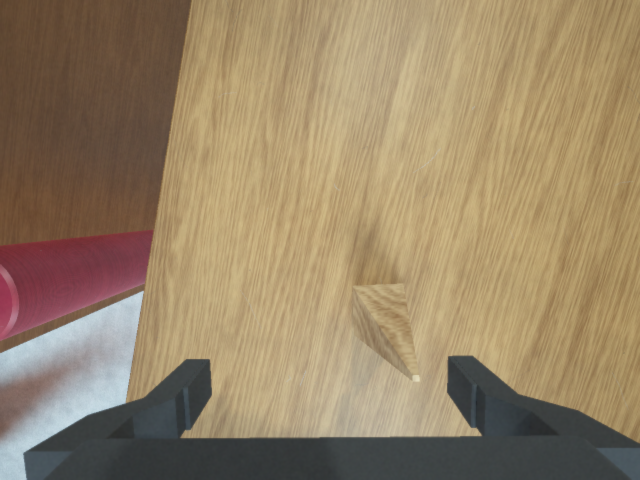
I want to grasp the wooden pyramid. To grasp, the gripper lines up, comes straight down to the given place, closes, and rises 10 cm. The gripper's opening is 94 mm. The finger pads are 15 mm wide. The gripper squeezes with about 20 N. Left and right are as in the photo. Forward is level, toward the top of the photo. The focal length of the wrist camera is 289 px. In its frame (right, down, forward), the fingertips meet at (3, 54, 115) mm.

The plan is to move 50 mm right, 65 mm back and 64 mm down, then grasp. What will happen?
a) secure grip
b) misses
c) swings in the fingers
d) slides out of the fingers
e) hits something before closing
b

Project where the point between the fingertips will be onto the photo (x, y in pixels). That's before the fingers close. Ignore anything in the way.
(405, 416)

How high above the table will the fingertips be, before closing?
92 mm

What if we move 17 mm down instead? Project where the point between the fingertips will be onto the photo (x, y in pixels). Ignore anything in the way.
(327, 354)

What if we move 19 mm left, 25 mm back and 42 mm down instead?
(293, 375)

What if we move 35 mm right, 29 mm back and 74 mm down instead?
(379, 354)

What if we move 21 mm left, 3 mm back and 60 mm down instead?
(292, 324)

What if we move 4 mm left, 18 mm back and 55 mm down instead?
(320, 351)
